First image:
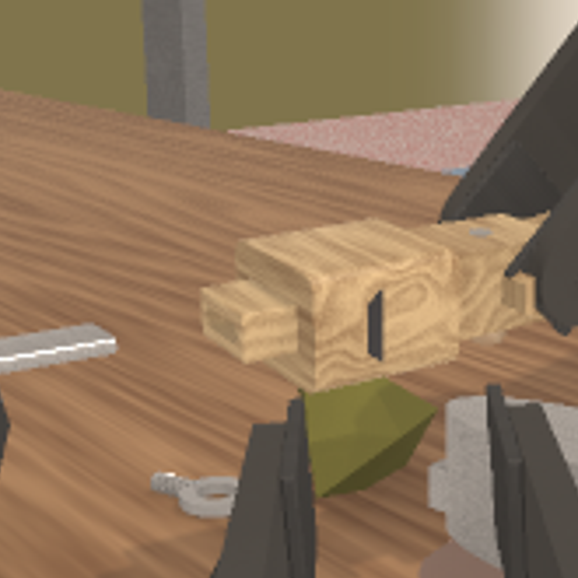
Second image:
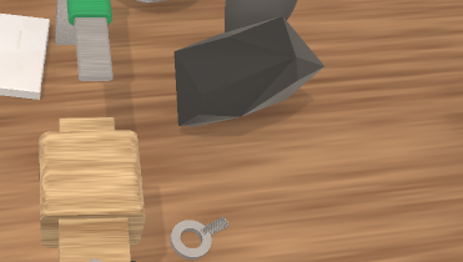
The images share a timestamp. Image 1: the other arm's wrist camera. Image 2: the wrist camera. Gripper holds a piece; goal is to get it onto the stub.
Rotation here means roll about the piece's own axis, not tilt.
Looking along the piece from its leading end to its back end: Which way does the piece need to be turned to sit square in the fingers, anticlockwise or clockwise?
Clockwise

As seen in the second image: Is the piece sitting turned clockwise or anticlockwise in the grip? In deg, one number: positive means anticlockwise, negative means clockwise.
-4
